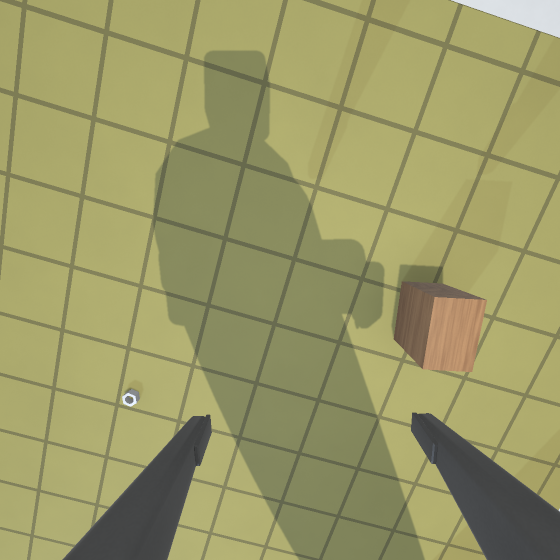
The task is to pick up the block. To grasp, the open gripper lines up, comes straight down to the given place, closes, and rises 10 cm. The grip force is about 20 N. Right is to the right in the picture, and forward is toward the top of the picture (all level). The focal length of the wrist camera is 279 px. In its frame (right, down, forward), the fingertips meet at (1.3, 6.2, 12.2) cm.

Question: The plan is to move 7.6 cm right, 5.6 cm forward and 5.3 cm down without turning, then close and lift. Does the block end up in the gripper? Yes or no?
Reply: No

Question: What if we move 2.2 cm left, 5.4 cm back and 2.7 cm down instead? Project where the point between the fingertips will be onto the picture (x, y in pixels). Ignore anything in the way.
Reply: (265, 472)

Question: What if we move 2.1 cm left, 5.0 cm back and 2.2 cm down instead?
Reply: (266, 474)
